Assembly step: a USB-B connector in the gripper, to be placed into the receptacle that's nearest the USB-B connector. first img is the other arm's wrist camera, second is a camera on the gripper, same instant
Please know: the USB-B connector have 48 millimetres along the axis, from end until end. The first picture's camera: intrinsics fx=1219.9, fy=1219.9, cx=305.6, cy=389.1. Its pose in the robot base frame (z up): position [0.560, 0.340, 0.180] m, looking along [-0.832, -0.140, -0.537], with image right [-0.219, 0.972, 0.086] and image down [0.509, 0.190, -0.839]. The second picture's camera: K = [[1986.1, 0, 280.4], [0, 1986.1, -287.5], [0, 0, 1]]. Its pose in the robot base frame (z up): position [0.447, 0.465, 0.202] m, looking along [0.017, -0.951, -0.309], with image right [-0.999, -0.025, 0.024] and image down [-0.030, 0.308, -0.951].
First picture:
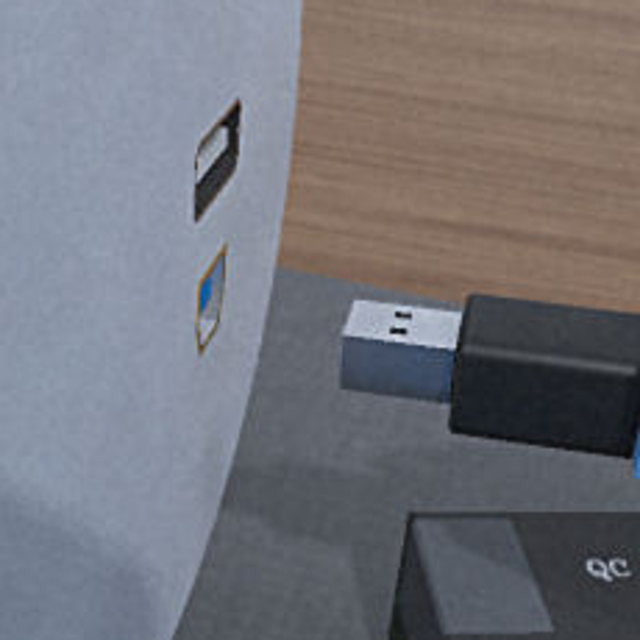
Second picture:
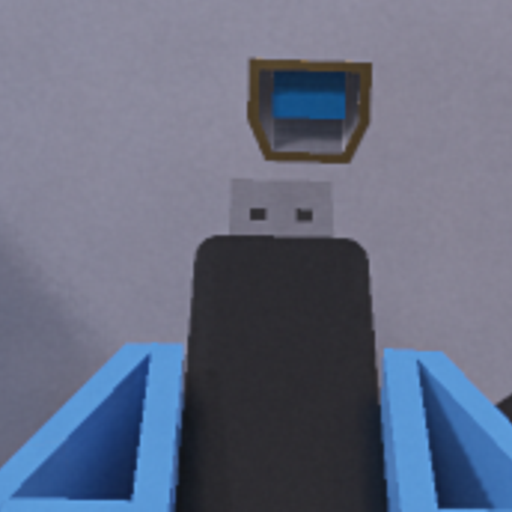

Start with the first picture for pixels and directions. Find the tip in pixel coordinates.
(345, 346)
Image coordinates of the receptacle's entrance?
(210, 302)
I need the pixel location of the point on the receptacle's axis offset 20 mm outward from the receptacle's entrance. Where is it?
(390, 336)
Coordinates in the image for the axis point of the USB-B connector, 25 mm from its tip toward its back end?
(582, 378)
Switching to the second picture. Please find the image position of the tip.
(280, 219)
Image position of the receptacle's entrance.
(308, 111)
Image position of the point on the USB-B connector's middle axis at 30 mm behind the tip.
(280, 451)
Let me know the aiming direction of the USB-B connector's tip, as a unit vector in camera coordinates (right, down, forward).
[0.00, -0.26, 0.96]
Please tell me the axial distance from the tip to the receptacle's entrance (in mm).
16 mm
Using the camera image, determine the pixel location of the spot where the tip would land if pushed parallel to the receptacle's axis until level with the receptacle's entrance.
(284, 121)
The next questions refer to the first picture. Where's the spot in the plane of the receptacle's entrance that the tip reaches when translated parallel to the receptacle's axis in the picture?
(204, 320)
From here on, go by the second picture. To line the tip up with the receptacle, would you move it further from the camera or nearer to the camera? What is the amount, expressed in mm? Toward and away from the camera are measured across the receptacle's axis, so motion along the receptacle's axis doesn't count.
nearer, 1 mm
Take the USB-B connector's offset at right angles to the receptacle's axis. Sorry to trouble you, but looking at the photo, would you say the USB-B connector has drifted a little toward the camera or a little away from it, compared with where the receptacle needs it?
away
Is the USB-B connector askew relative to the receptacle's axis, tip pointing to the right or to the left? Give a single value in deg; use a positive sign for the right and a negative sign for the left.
-1
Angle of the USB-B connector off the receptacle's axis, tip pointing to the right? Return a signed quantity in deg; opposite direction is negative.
-1
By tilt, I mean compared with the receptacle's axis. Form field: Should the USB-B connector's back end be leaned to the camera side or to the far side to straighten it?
The back end should be leaned 3° to the far side.
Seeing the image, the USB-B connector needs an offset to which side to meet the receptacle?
The right
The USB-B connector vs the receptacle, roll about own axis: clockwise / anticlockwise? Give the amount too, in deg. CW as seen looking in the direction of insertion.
0 deg
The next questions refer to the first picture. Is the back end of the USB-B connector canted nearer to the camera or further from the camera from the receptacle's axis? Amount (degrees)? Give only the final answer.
0 deg
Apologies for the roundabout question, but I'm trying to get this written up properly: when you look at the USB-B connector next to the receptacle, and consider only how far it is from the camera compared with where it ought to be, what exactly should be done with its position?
Move it farther from the camera
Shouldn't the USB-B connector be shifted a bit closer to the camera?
No
